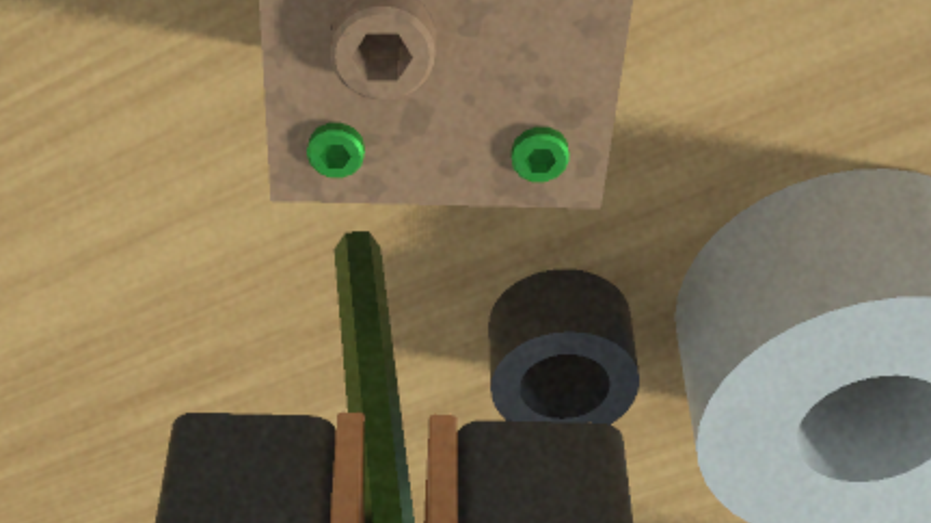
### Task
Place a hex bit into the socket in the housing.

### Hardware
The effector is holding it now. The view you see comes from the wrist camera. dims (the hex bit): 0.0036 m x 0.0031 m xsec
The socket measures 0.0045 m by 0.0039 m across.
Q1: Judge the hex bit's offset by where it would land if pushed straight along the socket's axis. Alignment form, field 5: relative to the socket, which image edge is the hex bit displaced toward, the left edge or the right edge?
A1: Left edge
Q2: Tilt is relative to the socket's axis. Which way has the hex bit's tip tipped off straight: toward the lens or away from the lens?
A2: Away from the lens, by 3.2°.
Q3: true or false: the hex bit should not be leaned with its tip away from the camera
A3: true
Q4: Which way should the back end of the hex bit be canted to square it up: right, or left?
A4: It should be canted left.
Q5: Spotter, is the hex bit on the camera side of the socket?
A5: No
